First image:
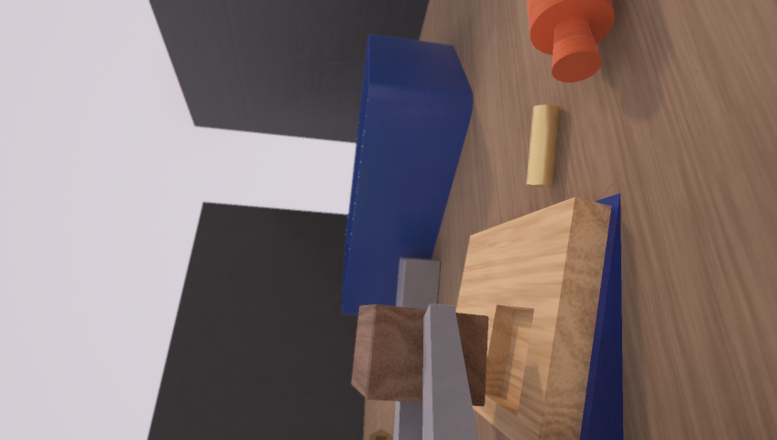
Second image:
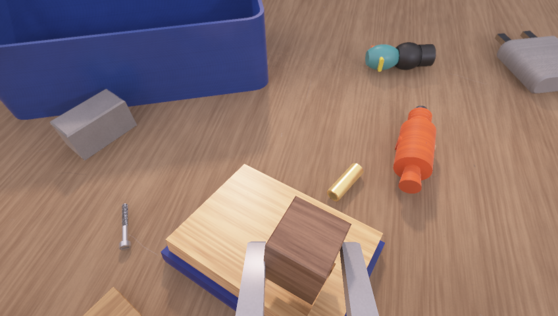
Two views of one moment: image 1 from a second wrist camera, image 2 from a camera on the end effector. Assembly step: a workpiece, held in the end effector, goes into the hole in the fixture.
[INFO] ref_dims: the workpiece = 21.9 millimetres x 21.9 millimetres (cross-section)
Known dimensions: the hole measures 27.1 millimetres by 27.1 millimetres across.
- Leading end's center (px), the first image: x=470, y=356
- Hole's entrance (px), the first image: x=505, y=354
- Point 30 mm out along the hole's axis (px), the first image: x=402, y=331
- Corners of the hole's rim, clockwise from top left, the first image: x=496, y=304, x=534, y=308, x=516, y=417, x=481, y=392
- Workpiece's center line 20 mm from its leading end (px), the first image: x=399, y=350
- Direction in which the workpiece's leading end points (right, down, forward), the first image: [0.97, 0.14, 0.21]
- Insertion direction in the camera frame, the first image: [0.97, 0.23, 0.09]
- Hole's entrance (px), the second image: x=294, y=271
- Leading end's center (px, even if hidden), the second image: x=298, y=266
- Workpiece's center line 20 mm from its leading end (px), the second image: x=305, y=246
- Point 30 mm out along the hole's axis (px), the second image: x=301, y=232
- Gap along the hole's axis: 10.8 mm
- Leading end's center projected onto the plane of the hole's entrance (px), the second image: x=296, y=279
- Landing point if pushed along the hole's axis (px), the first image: x=507, y=364

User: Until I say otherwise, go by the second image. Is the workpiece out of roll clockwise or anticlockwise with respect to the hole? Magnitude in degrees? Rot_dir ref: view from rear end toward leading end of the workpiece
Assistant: 4 degrees anticlockwise

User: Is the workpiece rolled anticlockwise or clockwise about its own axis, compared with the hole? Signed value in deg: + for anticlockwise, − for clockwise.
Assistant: 4

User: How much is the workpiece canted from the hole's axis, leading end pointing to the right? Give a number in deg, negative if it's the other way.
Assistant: -3

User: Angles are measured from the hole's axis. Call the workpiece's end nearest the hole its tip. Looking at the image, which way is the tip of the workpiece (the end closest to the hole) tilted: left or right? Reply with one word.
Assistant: left

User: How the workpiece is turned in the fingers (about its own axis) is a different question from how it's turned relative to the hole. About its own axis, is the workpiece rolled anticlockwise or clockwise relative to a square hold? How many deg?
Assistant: 28 degrees clockwise

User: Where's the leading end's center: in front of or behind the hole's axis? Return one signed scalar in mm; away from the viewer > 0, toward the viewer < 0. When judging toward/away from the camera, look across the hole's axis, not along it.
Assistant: -3.2

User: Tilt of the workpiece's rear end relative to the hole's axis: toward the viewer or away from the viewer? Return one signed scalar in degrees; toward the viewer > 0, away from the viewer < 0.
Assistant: 8

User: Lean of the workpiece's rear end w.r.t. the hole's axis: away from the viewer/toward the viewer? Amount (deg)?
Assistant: 8 degrees toward

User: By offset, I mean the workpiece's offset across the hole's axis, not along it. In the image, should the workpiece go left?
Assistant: Yes

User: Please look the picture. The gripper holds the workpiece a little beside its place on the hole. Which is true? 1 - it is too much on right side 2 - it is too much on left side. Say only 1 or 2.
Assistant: 1
